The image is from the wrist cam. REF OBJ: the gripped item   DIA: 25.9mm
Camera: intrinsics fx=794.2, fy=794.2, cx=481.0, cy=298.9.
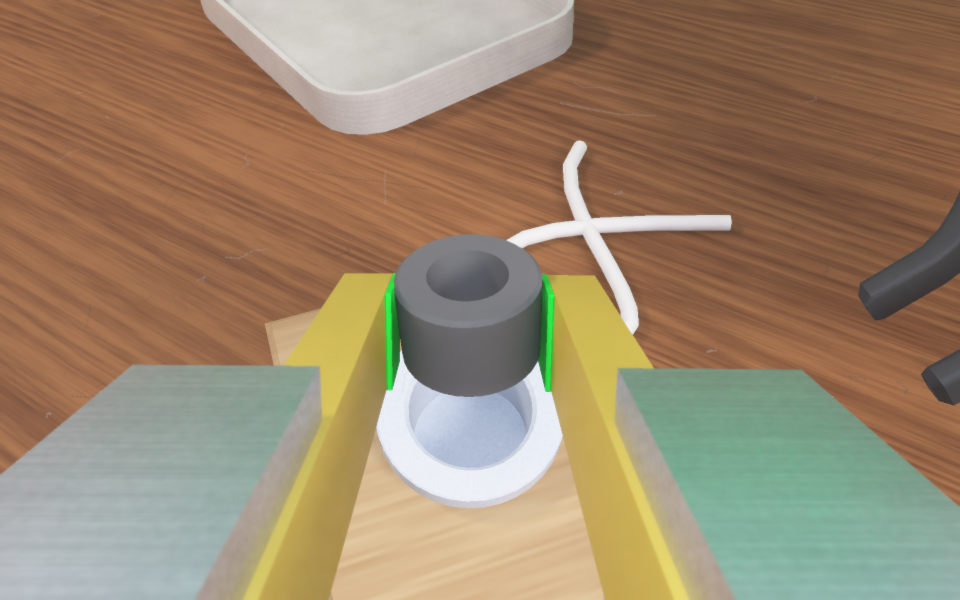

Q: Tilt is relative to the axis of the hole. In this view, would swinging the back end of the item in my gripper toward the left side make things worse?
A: Yes

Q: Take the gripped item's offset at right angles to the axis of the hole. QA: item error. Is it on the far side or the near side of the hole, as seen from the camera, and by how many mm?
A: Near side, 2.3 mm

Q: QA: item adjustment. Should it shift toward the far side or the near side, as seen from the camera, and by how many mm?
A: Far side, 2.3 mm

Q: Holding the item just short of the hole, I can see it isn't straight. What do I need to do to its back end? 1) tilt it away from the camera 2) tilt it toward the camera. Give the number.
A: 2

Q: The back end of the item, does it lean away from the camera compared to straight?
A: Yes
